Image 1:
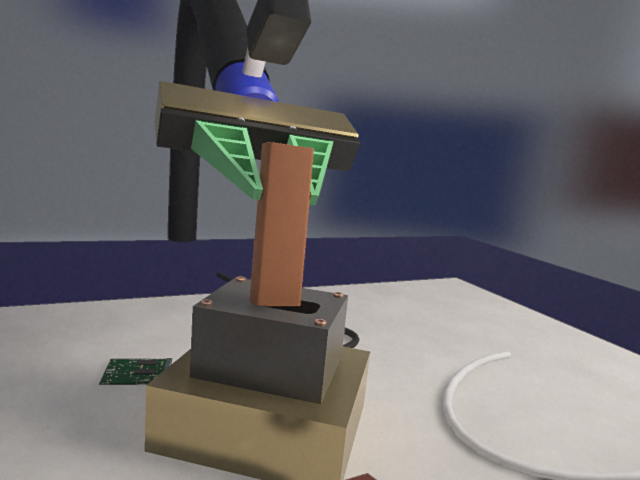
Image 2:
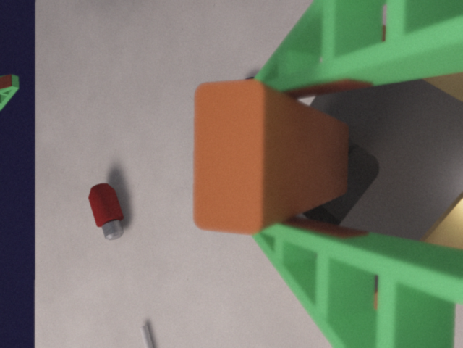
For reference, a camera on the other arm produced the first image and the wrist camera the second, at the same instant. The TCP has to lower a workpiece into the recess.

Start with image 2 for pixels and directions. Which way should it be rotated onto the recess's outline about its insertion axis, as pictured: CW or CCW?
CW

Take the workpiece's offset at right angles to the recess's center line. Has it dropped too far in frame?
No

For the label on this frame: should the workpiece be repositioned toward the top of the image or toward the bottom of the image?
Bottom

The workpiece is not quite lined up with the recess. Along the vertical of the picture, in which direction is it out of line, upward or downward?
Upward

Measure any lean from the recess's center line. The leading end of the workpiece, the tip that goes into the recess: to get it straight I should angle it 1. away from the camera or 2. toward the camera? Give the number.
2

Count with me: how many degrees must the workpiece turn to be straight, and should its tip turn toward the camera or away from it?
8 degrees, toward the camera.

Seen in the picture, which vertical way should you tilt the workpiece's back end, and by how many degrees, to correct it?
Up, 3°

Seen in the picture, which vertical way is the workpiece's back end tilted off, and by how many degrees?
Down, 3°

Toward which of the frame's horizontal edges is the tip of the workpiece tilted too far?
Toward the top edge

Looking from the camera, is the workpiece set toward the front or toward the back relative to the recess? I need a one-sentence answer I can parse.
It is set toward the back.

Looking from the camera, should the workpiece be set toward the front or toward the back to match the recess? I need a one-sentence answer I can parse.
It should be set toward the front.

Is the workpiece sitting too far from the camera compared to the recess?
Yes
